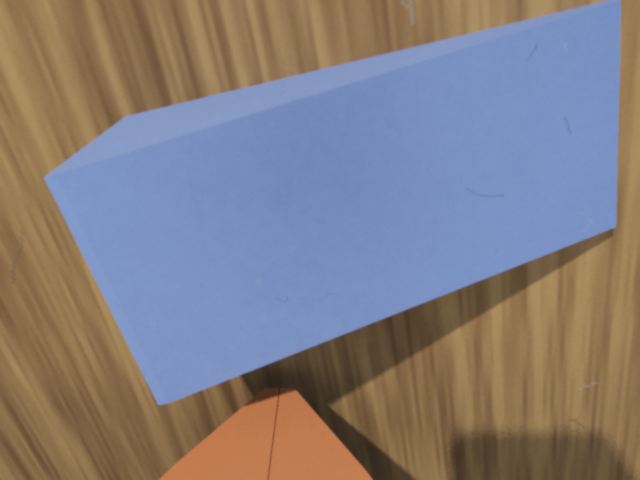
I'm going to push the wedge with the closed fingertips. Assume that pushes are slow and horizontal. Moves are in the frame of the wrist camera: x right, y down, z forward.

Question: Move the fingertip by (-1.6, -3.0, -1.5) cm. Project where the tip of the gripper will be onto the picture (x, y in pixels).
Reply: (196, 288)

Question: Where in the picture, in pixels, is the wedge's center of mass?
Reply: (313, 206)

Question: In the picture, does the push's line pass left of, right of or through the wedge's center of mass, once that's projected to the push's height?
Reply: Left of it

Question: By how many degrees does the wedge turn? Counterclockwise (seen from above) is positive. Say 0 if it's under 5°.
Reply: -20

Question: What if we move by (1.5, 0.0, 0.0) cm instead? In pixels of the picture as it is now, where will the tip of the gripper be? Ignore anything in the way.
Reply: (342, 407)
